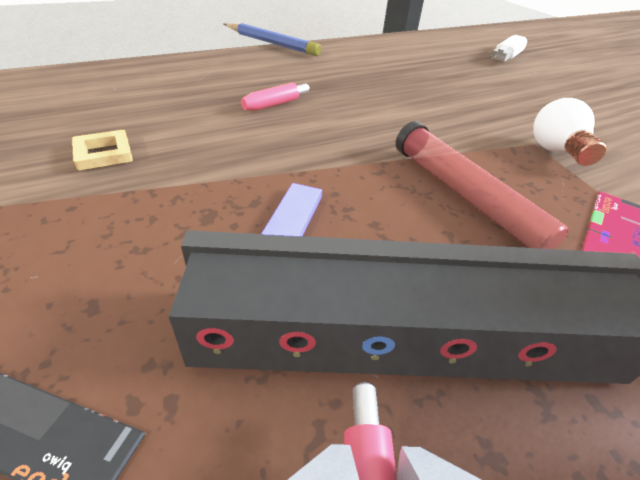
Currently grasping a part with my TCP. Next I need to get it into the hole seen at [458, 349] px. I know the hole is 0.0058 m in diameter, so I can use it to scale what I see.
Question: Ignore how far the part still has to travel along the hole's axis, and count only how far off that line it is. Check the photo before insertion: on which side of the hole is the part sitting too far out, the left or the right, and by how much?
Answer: The left, 25.1 mm
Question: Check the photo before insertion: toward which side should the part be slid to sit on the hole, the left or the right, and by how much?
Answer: The right, 25.1 mm
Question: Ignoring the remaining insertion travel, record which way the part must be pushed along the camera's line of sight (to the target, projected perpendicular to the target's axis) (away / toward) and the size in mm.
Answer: Away, 8.6 mm
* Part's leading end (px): [363, 386]
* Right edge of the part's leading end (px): [371, 385]
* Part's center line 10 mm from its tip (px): [367, 428]
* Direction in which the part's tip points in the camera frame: [0.01, -0.68, 0.73]
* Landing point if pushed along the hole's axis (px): [360, 344]
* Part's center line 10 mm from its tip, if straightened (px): [367, 428]
